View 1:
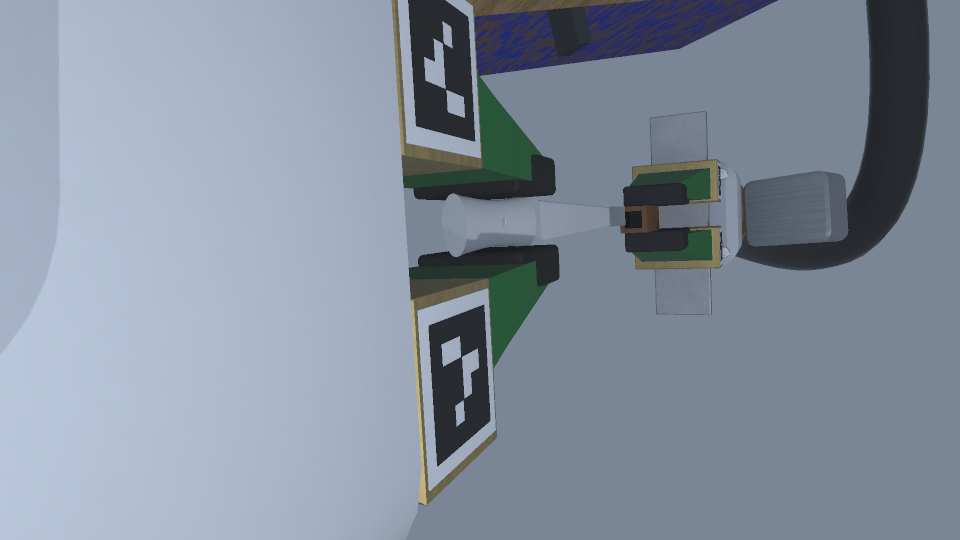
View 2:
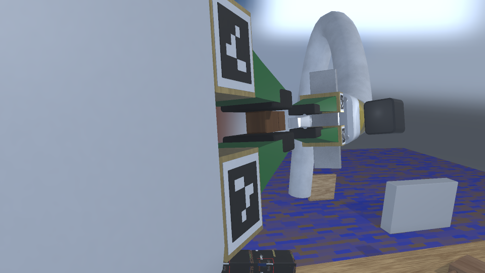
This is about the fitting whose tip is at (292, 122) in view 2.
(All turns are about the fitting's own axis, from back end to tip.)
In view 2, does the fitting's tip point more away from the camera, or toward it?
Toward
